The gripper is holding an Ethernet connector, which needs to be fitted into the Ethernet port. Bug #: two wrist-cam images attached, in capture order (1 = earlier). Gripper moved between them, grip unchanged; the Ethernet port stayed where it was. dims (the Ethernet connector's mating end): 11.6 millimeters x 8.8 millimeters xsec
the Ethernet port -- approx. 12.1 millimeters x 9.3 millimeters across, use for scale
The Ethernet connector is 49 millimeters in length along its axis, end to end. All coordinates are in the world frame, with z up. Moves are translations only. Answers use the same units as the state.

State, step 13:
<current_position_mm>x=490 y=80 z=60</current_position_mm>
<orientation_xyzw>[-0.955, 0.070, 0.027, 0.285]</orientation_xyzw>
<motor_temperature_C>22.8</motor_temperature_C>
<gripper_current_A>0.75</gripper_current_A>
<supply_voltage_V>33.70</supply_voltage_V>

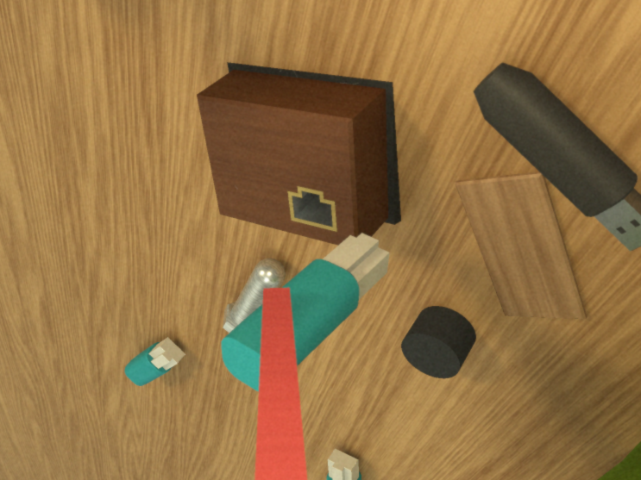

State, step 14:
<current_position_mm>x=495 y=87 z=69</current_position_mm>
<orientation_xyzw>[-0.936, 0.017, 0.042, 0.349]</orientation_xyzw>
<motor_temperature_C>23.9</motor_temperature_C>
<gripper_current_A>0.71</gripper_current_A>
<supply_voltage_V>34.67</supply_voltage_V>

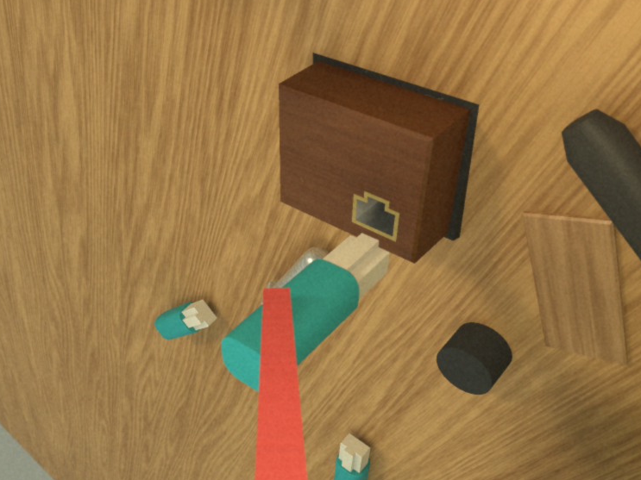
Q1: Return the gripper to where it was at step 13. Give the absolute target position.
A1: x=490 y=80 z=60

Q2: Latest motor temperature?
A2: 23.9 C
